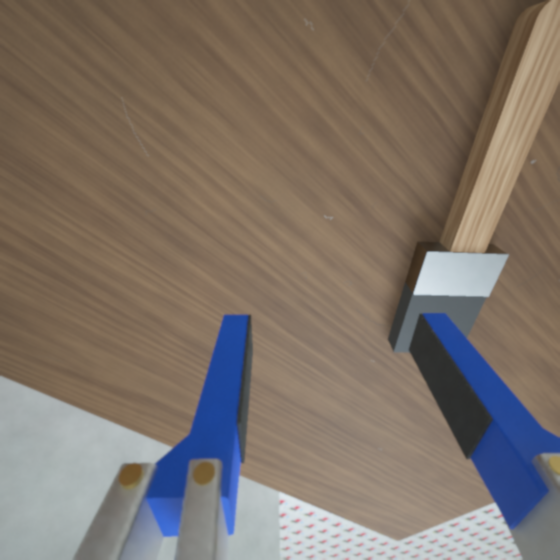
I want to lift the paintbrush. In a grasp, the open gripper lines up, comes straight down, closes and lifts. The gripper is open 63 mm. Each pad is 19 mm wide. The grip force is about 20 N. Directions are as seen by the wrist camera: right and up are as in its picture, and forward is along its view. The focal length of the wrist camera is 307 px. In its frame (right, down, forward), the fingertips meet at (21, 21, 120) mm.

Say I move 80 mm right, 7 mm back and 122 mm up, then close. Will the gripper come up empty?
No.
